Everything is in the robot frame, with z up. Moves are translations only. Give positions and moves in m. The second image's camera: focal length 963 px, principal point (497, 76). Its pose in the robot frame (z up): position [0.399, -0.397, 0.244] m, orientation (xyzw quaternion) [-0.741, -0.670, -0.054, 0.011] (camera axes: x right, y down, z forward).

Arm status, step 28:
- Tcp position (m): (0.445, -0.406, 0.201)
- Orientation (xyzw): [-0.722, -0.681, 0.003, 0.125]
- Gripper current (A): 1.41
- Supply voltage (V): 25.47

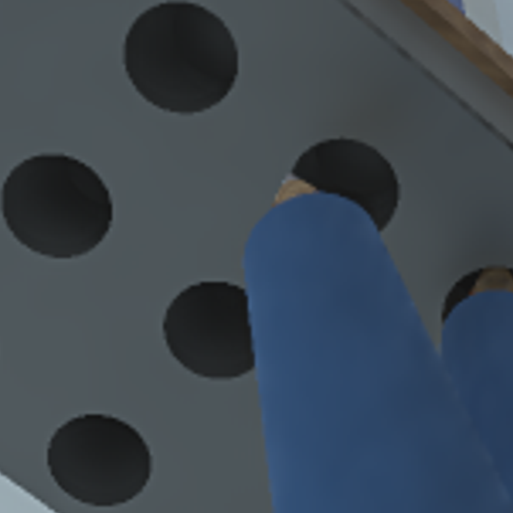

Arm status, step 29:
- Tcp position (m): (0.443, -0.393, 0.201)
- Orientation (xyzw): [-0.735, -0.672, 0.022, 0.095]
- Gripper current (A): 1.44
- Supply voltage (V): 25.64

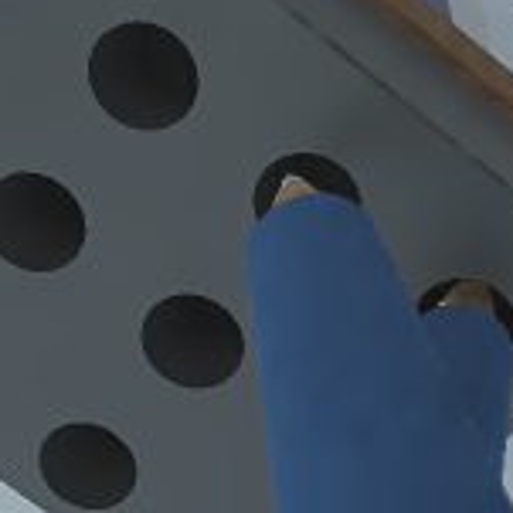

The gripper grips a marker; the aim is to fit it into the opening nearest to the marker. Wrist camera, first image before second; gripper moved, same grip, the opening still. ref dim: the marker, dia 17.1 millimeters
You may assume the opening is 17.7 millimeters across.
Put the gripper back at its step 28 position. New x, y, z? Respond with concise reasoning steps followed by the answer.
Now at (0.443, -0.393, 0.201)
Move by (0.002, -0.013, 0.000)
x: 0.443 + 0.002 = 0.445
y: -0.393 - 0.013 = -0.406
z: 0.201 + 0.000 = 0.201
Final answer: (0.445, -0.406, 0.201)
